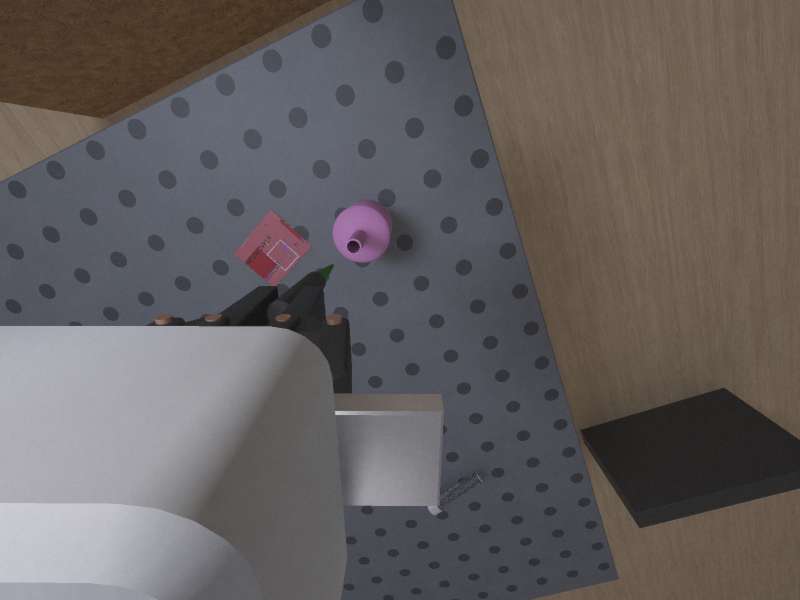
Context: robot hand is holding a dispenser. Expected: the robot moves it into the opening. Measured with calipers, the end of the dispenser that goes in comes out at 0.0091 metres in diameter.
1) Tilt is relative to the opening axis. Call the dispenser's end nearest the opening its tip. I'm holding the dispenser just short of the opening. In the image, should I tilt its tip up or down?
Up

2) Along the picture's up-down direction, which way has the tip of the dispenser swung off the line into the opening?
Downward

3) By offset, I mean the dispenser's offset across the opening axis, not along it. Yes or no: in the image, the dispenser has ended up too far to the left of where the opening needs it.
Yes

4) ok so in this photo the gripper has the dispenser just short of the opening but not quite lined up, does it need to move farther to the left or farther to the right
farther to the right
